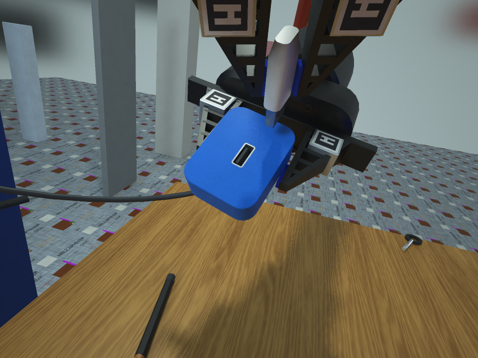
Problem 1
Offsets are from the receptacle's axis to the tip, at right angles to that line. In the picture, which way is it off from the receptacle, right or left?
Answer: right

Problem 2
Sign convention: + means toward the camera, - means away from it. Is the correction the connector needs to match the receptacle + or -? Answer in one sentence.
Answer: The correction is +.

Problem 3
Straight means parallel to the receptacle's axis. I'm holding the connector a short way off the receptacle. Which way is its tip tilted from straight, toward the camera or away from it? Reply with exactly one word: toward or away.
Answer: toward

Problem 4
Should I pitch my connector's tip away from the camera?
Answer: Yes.

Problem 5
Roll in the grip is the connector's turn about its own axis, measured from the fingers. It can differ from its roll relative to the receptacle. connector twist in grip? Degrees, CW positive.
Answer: +30°
